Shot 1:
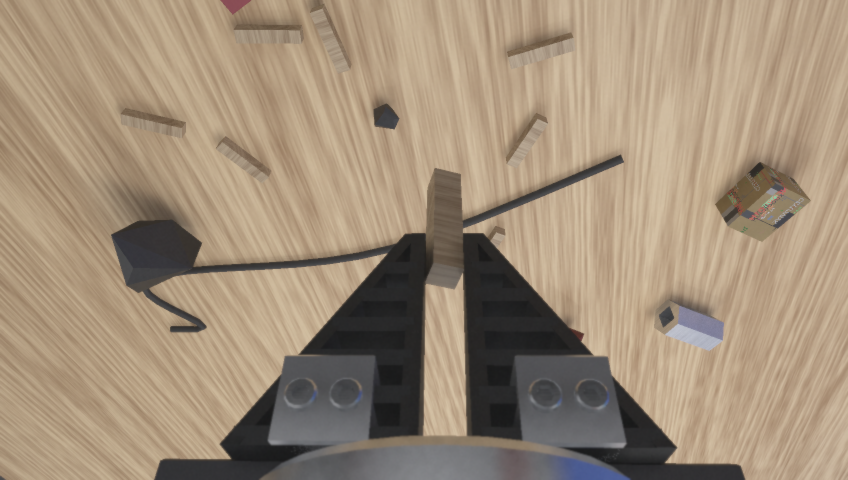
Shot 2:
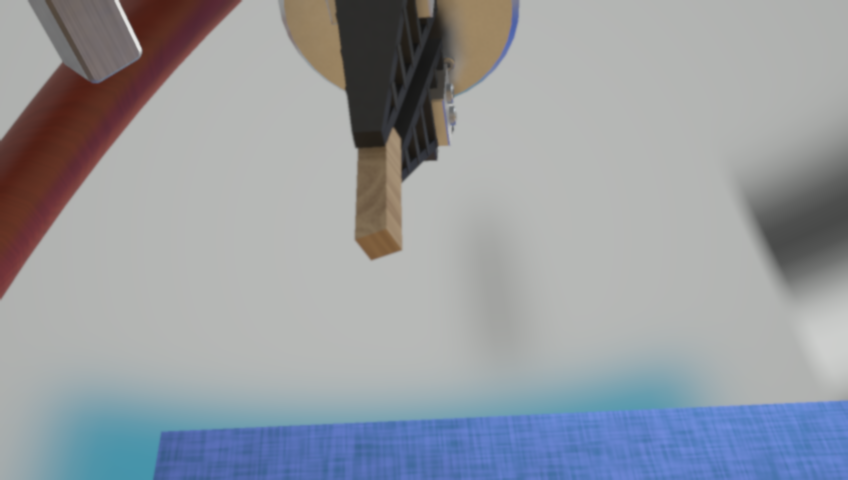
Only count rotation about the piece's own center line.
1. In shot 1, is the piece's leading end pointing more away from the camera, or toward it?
away
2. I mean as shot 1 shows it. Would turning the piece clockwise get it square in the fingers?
no
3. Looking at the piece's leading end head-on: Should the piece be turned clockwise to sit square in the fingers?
yes
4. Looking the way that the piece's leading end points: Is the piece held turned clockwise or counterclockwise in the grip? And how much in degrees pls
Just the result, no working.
clockwise, 17°
